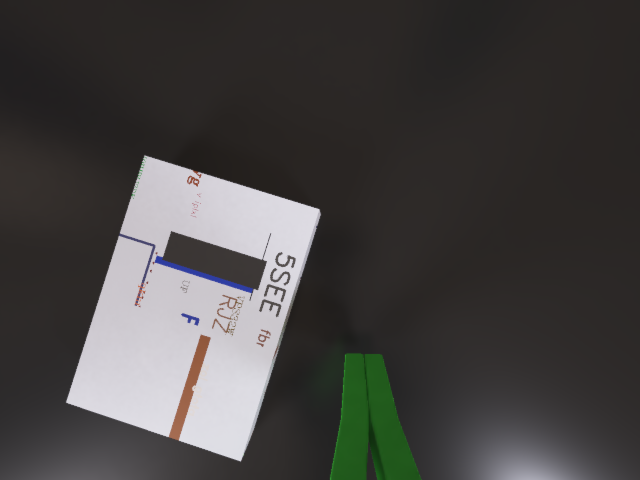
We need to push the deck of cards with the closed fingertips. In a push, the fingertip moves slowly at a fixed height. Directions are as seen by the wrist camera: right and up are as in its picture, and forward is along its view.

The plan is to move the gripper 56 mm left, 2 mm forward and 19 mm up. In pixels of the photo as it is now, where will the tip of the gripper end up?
(214, 313)

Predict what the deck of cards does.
It slides along with almost no turn.

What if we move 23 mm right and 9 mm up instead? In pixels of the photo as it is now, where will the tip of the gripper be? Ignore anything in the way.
(424, 340)

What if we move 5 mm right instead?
(376, 363)
